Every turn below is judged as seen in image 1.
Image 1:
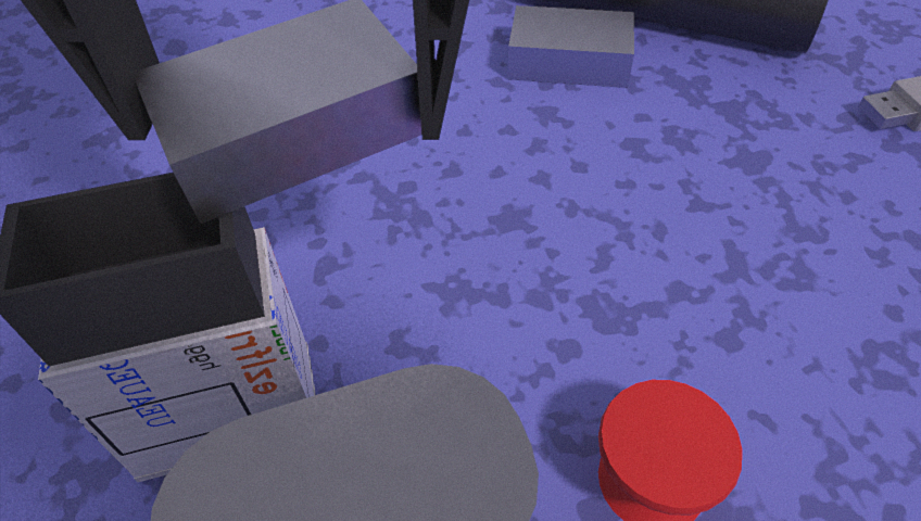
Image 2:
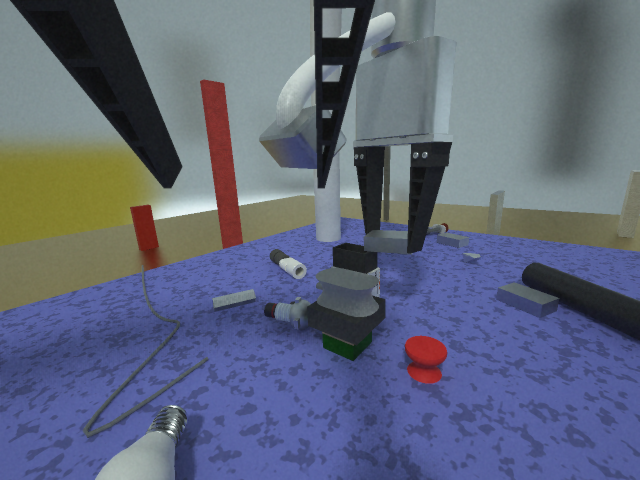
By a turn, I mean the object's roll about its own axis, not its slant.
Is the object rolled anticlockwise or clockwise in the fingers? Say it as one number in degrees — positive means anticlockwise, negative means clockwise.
29
